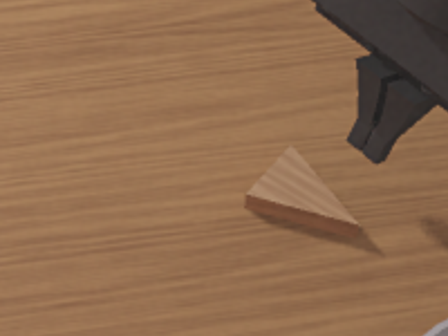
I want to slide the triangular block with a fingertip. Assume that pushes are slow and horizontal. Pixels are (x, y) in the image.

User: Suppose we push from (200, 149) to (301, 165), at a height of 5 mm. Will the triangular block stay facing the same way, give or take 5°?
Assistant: No
